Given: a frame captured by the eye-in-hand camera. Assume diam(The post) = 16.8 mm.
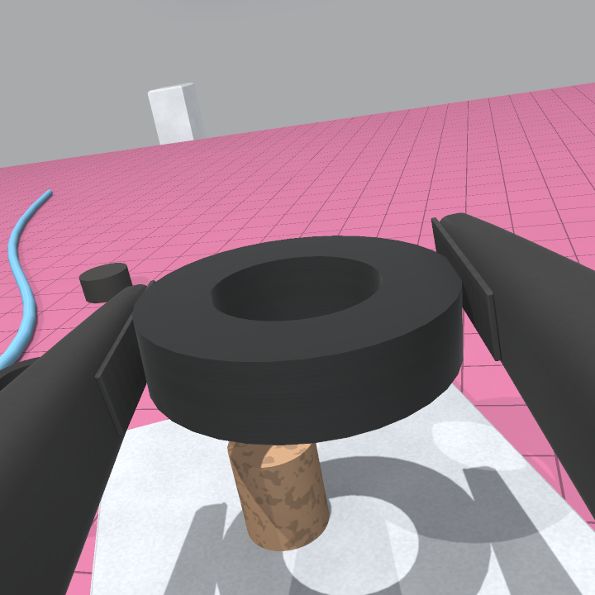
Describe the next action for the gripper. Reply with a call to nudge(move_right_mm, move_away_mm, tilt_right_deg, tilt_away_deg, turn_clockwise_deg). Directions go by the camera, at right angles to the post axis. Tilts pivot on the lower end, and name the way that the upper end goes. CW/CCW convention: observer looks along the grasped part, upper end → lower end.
nudge(-8.5, 13.4, -3, 0, 0)
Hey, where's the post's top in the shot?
(270, 439)
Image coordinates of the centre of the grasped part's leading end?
(303, 354)
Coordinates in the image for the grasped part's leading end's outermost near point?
(329, 442)
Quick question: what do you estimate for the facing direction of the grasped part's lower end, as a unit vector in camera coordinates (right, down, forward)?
[0.11, 0.92, 0.37]
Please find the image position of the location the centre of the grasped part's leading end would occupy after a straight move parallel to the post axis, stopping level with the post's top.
(325, 473)
